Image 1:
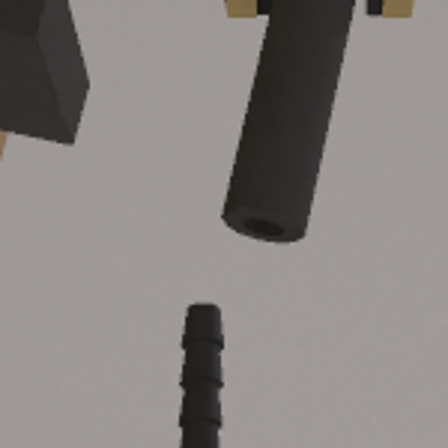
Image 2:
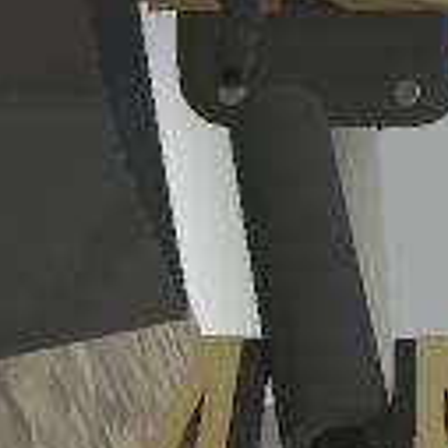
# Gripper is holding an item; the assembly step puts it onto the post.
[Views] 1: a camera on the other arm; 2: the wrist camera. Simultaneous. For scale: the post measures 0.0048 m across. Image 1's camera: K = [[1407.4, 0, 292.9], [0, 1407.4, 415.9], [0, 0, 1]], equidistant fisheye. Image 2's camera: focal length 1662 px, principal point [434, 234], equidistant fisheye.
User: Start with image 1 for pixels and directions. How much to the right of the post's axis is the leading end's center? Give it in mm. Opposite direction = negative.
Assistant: +6.5
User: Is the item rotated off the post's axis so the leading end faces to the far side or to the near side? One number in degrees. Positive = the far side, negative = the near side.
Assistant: +10.0
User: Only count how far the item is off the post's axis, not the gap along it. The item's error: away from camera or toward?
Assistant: Away from the camera.
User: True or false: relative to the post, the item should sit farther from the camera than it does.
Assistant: False
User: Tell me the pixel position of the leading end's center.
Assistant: [263, 227]
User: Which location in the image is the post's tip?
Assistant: [203, 310]
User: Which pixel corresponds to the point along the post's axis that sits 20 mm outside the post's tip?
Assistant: [208, 157]
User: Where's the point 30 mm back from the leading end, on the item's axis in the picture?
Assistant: [313, 6]
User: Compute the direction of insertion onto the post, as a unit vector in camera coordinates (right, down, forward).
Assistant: [0.00, 0.93, -0.38]
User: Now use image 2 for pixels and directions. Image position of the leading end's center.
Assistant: [276, 118]
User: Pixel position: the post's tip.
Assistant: [228, 75]
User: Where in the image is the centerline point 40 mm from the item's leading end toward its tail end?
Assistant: [339, 442]
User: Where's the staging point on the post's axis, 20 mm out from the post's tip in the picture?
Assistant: [208, 189]
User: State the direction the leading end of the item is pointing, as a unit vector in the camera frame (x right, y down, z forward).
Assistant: [-0.20, -0.74, 0.64]
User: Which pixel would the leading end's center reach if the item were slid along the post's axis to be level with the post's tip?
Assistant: [285, 51]
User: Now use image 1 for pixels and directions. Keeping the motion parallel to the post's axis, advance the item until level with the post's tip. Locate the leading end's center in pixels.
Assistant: [262, 322]
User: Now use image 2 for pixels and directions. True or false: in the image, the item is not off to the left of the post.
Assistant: True
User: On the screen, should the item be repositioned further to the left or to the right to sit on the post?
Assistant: It should be repositioned further to the left.
